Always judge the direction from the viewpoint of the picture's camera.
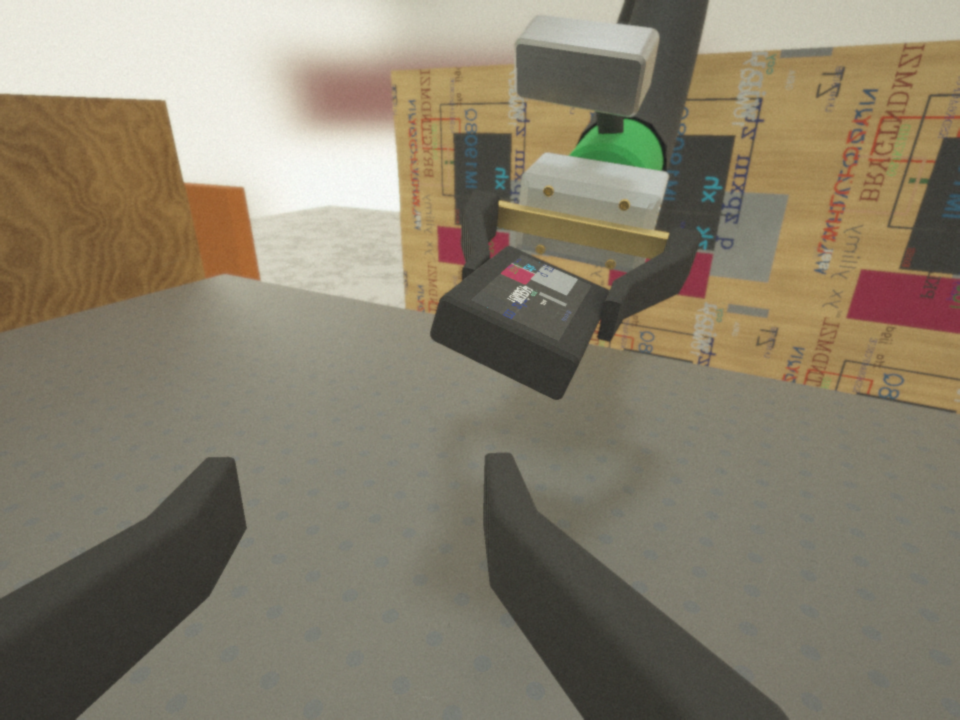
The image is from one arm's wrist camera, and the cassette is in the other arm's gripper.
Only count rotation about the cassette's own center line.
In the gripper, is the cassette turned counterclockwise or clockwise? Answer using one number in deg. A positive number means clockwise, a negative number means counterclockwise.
11

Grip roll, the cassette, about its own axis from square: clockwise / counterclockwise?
clockwise
